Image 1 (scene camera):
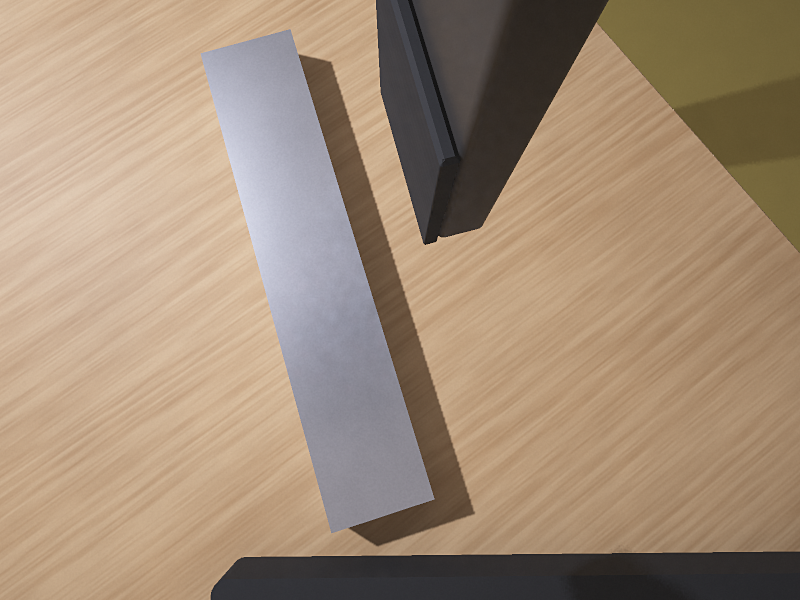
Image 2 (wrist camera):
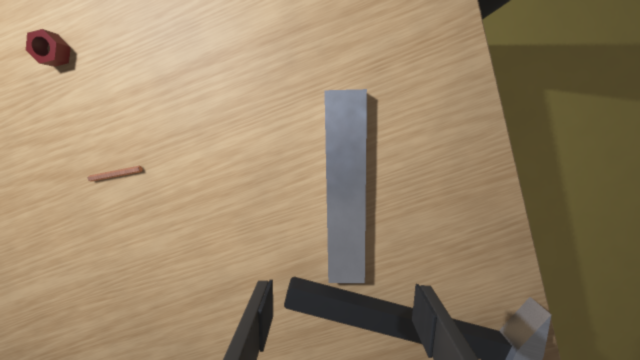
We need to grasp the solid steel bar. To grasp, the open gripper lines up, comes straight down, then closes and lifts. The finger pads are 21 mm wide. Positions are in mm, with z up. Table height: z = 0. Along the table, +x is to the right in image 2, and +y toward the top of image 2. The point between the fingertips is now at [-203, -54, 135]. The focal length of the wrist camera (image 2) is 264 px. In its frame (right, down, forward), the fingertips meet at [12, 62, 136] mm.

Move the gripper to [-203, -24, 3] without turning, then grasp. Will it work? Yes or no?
Yes

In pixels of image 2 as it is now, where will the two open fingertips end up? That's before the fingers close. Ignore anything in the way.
[298, 185] and [372, 186]

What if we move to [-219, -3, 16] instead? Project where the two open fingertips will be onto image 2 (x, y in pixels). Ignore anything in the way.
[279, 165] and [358, 167]

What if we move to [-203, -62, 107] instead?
[282, 280] and [397, 284]

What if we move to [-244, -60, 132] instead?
[198, 301] and [332, 305]

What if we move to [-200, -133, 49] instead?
[298, 314] and [379, 316]
